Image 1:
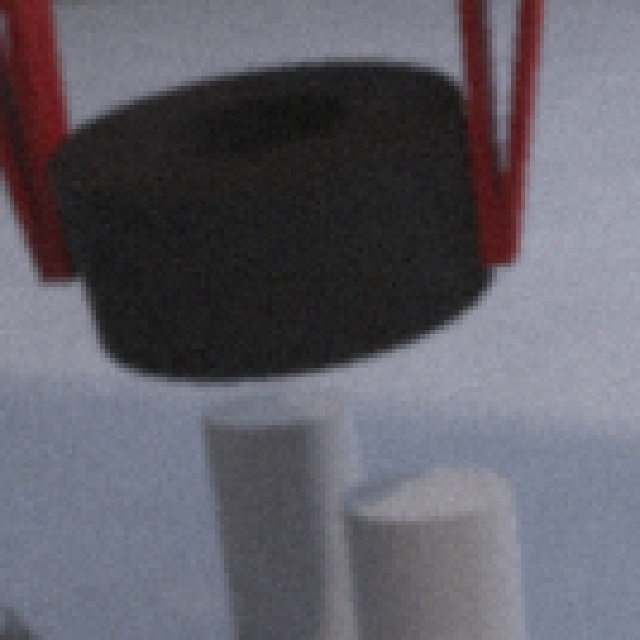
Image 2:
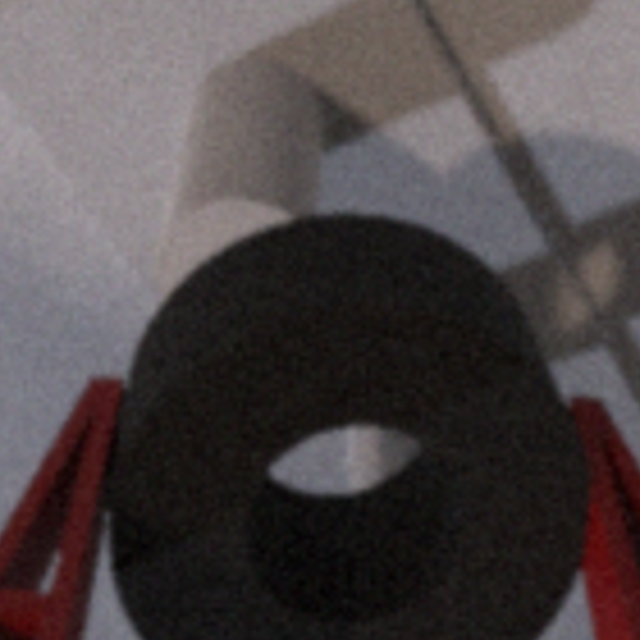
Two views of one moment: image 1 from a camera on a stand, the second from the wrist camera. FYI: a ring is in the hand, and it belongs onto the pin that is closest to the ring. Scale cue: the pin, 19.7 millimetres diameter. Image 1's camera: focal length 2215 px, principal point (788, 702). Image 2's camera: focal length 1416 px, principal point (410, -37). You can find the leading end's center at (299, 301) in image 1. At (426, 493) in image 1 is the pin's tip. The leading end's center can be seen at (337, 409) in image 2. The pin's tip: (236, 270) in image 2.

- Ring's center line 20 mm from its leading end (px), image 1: (257, 127)
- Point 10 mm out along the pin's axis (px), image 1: (417, 409)
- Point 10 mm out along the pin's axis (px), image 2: (231, 321)
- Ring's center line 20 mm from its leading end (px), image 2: (354, 524)
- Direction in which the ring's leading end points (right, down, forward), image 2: [-0.13, -0.23, 0.97]
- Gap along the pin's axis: 23 mm
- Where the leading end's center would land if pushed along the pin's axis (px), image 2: (337, 282)
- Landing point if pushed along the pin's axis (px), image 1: (324, 494)
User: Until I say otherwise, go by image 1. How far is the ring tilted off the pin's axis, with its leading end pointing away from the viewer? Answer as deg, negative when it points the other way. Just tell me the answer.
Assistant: 8
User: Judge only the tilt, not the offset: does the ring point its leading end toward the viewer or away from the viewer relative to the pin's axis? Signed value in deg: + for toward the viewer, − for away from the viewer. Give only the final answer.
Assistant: -8
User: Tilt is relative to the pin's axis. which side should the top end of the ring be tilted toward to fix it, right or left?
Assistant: right
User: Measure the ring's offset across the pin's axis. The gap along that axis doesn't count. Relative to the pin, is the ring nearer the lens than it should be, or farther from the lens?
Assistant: Farther
